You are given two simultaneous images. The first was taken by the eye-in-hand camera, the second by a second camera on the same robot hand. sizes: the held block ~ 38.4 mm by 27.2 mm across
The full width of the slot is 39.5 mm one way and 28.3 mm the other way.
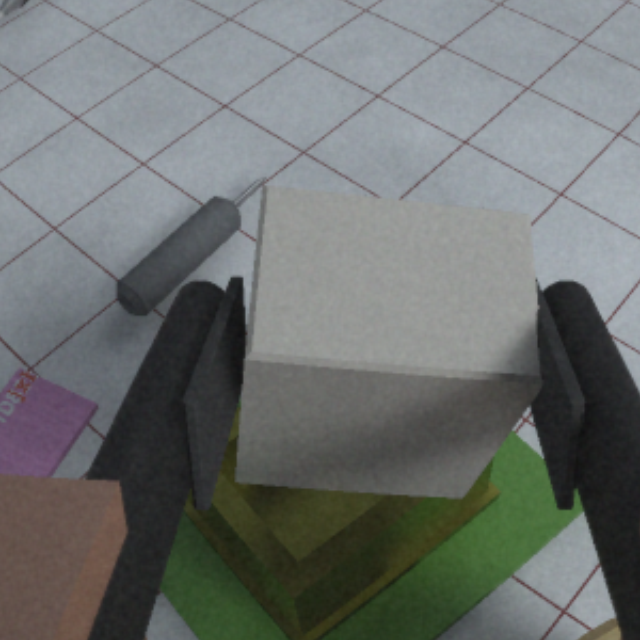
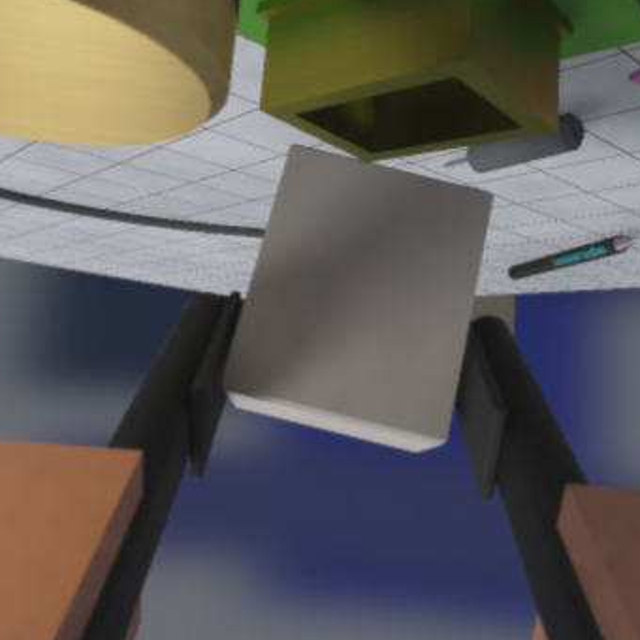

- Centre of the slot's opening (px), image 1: (333, 448)
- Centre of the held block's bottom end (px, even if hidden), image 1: (351, 419)
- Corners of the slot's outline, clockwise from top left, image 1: (207, 456), (365, 348), (460, 438), (298, 561)
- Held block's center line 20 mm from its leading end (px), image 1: (369, 368)
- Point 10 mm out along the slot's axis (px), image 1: (331, 421)
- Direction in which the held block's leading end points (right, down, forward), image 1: [-0.16, 0.57, 0.81]
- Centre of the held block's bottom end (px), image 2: (384, 194)
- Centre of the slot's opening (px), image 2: (407, 121)
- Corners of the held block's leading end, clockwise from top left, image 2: (295, 143), (489, 191), (460, 237), (296, 196)
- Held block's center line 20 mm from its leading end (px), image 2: (362, 287)
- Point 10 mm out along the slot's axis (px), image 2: (404, 166)
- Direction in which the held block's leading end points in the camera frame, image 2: [0.23, -0.93, 0.30]
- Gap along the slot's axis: 17.4 mm
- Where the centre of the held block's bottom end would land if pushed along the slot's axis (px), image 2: (390, 112)
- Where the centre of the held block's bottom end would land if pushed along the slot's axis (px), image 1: (354, 466)
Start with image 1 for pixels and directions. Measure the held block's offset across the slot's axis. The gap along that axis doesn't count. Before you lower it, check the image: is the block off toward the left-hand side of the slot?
No
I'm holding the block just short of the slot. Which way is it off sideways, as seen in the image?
Right.
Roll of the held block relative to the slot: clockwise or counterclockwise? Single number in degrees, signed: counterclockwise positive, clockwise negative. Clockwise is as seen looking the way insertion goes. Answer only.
-41
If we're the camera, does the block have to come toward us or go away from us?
away from us
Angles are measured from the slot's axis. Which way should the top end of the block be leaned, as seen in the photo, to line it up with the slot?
Left
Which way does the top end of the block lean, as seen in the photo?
Right
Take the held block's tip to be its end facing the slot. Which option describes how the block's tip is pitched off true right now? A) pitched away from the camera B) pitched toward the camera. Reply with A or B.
A
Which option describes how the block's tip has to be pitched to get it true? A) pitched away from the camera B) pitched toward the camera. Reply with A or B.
B
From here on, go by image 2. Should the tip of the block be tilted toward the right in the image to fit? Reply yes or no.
no
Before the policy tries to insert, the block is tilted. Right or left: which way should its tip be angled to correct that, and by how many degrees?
Left, 9 degrees
